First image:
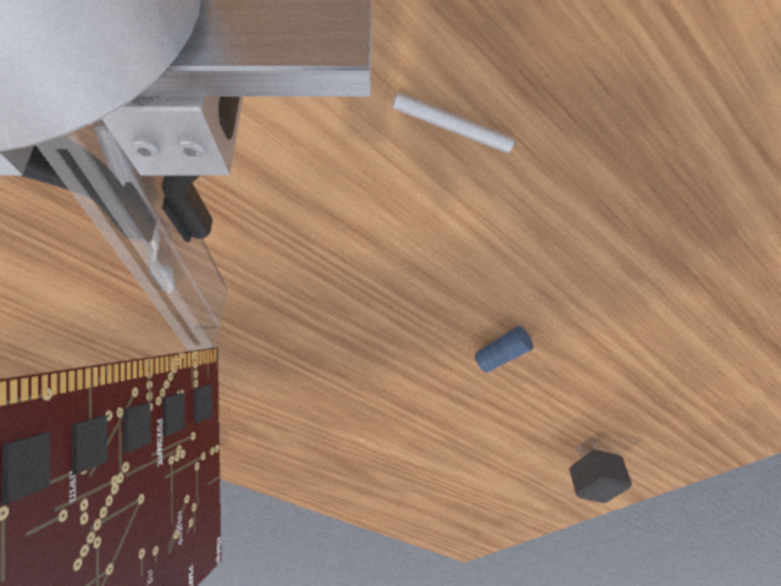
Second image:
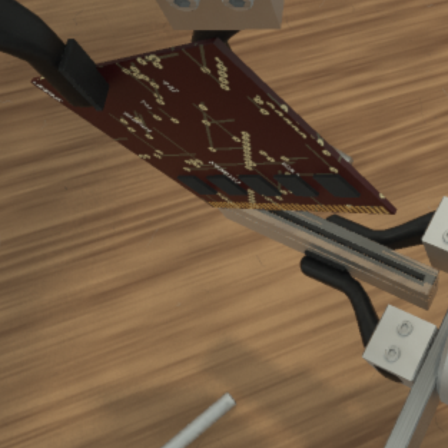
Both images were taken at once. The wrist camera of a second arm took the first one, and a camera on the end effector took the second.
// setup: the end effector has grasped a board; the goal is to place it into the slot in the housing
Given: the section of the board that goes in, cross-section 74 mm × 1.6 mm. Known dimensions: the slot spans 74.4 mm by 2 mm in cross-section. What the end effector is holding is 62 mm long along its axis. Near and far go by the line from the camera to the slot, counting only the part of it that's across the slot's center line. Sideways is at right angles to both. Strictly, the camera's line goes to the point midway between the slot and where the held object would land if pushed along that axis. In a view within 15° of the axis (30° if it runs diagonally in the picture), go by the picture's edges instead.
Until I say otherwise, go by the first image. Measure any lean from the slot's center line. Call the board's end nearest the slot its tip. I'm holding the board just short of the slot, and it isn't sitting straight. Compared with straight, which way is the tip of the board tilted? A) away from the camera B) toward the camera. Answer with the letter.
B
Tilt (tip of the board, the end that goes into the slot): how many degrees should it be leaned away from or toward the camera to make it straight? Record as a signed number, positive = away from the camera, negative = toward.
28°
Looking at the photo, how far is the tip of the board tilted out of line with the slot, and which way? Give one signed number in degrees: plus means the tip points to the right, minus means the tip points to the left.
-17°
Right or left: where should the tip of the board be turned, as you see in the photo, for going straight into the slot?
right
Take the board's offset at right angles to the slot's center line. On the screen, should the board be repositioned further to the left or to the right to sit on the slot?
It should be repositioned further to the left.
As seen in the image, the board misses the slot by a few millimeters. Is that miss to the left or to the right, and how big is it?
To the right, 3.2 mm
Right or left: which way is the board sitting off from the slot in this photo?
right
